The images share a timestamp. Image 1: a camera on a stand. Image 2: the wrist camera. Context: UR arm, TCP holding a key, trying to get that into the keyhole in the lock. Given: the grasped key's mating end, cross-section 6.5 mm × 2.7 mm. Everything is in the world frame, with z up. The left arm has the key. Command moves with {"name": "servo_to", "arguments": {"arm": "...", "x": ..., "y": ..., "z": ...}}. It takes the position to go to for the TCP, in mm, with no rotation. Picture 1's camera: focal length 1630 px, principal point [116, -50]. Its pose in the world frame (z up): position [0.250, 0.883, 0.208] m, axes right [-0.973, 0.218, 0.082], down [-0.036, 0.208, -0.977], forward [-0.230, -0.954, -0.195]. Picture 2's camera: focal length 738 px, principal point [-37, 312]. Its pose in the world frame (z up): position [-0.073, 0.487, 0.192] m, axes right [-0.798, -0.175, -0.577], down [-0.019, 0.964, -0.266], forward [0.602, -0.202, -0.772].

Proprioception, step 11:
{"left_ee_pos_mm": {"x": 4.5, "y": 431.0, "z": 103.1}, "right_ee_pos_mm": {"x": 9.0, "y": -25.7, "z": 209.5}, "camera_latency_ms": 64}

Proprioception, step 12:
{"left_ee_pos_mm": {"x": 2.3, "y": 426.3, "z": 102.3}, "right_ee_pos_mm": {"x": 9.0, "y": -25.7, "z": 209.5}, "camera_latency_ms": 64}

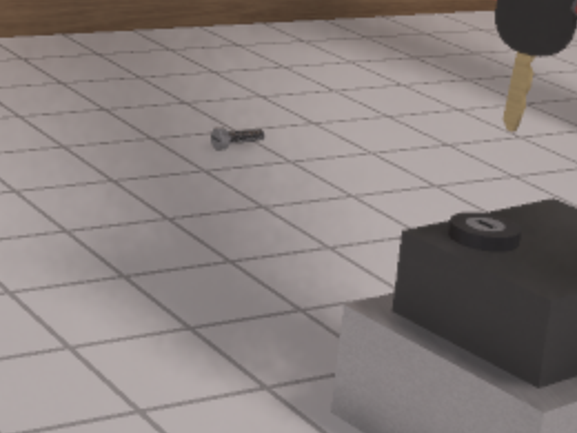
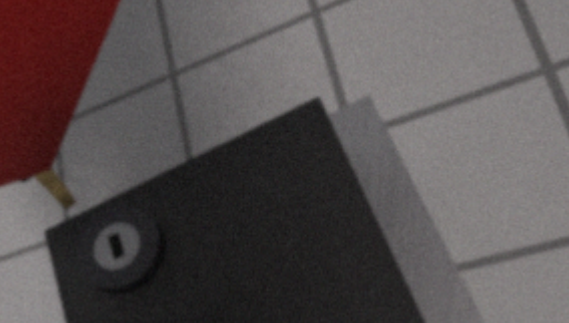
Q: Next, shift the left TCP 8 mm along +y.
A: {"name": "servo_to", "arguments": {"arm": "left", "x": 2.3, "y": 434.3, "z": 102.3}}
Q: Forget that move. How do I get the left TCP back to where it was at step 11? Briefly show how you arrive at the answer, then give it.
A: Now at {"x": 2.3, "y": 426.3, "z": 102.3}
Move by {"x": 2.2, "y": 4.7, "z": 0.8}
x: 2.3 + 2.2 = 4.5
y: 426.3 + 4.7 = 431.0
z: 102.3 + 0.8 = 103.1
So: {"name": "servo_to", "arguments": {"arm": "left", "x": 4.5, "y": 431.0, "z": 103.1}}
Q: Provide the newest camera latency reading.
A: 64 ms
